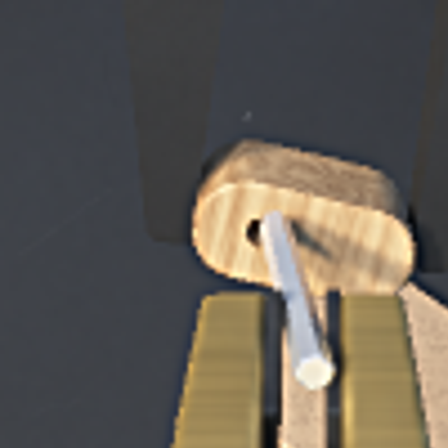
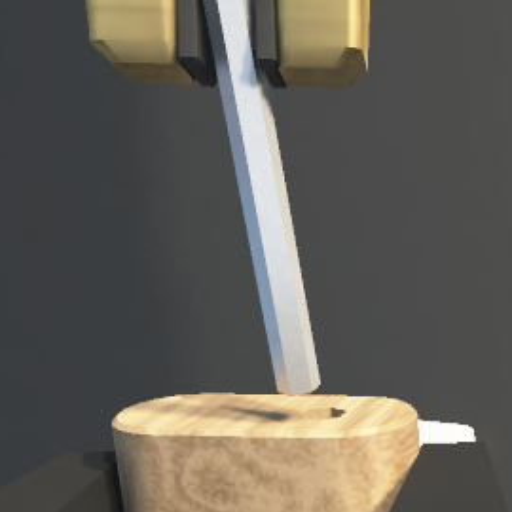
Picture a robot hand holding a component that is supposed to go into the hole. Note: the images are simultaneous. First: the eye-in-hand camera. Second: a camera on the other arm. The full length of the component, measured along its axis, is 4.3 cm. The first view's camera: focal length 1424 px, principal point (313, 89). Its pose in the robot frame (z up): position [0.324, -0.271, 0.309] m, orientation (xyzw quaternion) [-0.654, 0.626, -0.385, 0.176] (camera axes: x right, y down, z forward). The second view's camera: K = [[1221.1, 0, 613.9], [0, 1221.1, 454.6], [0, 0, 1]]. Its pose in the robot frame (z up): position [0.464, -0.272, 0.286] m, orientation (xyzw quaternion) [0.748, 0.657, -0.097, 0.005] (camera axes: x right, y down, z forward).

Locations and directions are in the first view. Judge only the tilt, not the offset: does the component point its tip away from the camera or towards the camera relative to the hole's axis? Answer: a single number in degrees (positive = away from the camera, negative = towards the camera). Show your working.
If it were straight, the component would be seen about 23° from end-on
It's seen about 20° from end-on
Its tail end leans 23 - 20 = 3° towards the camera, so its tip points away from the camera
Answer: 3
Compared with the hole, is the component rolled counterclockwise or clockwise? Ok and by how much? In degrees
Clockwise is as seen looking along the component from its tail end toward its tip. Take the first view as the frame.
Unclear from this view: somewhere between 33° clockwise and 4° counterclockwise. I'd look again from closer, or from another side.
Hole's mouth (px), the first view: (261, 232)
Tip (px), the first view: (274, 224)
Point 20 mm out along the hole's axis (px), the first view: (262, 303)
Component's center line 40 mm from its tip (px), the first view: (311, 359)
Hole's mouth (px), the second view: (322, 413)
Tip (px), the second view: (299, 390)
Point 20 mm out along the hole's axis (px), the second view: (302, 192)
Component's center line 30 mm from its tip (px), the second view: (234, 37)
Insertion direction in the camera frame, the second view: [0.02, 0.95, 0.30]
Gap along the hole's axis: 2.9 mm
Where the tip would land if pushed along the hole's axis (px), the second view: (302, 421)
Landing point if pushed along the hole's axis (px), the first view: (274, 215)
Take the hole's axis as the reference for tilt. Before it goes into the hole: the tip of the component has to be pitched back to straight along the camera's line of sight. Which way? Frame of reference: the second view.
Toward the lens
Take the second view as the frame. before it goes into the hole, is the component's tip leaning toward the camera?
no
